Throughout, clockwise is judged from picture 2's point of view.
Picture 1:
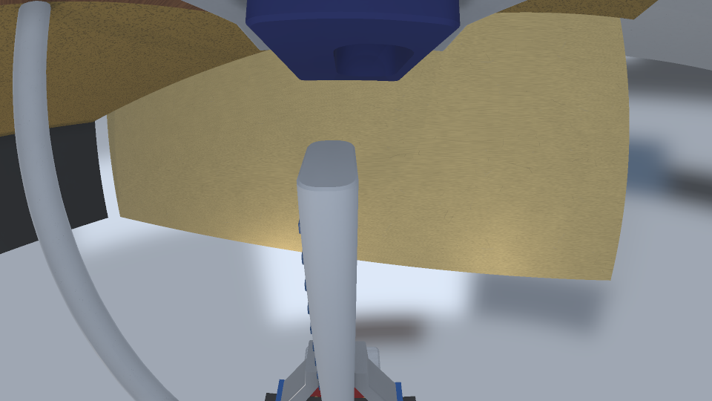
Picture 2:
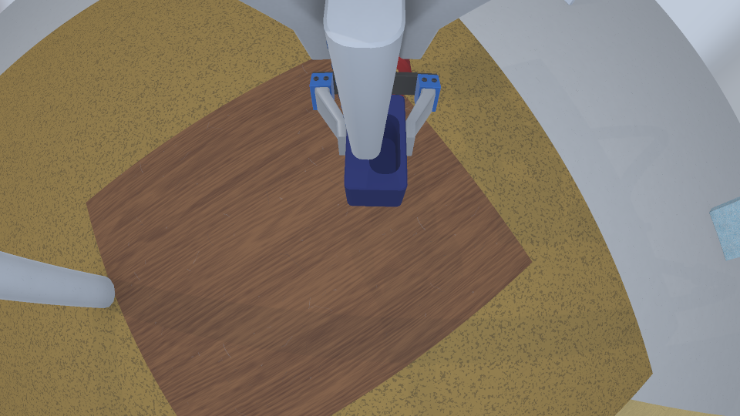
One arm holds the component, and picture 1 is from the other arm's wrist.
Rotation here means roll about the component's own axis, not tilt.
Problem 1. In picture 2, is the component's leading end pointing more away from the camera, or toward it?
Away
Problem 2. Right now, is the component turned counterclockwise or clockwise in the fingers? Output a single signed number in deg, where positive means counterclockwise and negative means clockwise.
-2
